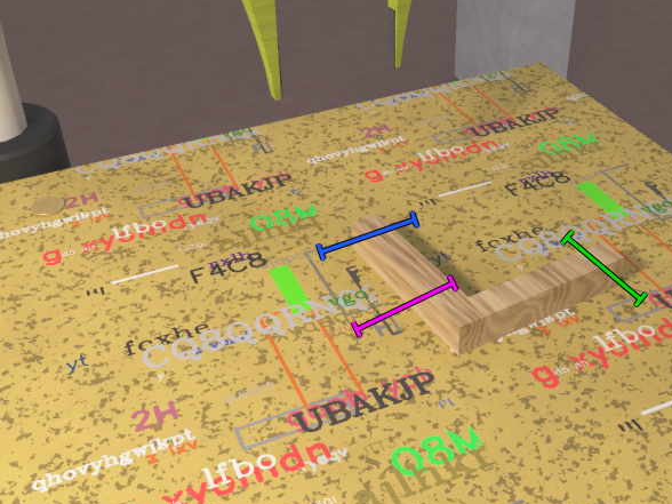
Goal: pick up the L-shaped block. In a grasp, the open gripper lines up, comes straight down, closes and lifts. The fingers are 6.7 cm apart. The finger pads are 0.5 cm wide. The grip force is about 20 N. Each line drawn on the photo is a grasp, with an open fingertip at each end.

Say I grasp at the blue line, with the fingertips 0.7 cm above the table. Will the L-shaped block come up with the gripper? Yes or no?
Yes
